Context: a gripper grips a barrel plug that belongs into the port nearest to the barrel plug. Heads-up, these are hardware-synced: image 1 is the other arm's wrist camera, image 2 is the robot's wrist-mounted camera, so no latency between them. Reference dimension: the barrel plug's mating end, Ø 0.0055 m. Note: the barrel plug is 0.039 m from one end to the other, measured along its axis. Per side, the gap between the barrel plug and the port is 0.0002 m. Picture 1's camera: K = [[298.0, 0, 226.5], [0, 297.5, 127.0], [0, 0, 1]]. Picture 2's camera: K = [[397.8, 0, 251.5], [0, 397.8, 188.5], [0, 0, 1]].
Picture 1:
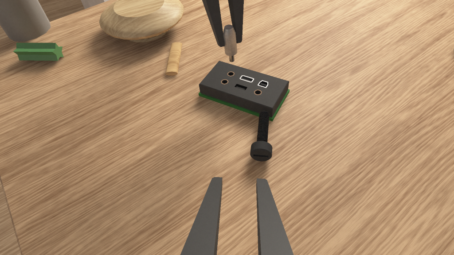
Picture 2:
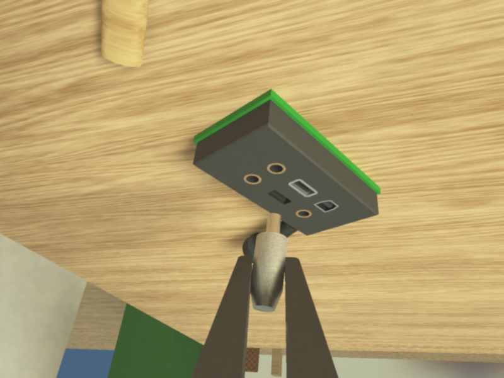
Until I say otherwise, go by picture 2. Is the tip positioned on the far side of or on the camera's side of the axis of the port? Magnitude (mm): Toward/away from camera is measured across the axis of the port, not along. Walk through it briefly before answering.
Picture 2: tip at (274, 214), port at (276, 168)
Picture 1: tip at (232, 60), port at (230, 73)
Let g be the gap along the axis, d the offset away from picture 2's camera, and s the offset to the right in picture 2
s ≈ 0.6 mm
In picture 2 it looks 18.9 mm out along the axis: 0.81 g + 0.58 d = 18.9
In picture 1 it looks 12.9 mm out along the axis: 0.77 g - 0.61 d + 0.2 s = 12.9
Solving: g = 20.1 mm, d = 4.5 mm
=> Far side, 4.5 mm

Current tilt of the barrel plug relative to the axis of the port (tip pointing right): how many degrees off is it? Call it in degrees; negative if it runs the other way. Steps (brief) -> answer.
Tip at (274, 214)
30 mm back along its center line: (266, 285)
If it were straight, that would be at (270, 285)
The difference has a component of 3.5 px left
At about 2.7 px/mm, that's 3.5 / 2.7 = 1.3 mm
Its rear end leans asin(1.3 / 30) = 2° that way, so its tip points right
=> 2
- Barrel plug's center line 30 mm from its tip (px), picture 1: (229, 35)
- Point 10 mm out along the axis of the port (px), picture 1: (230, 66)
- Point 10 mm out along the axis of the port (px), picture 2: (275, 188)
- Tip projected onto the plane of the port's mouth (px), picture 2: (277, 174)
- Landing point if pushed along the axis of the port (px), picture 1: (232, 76)
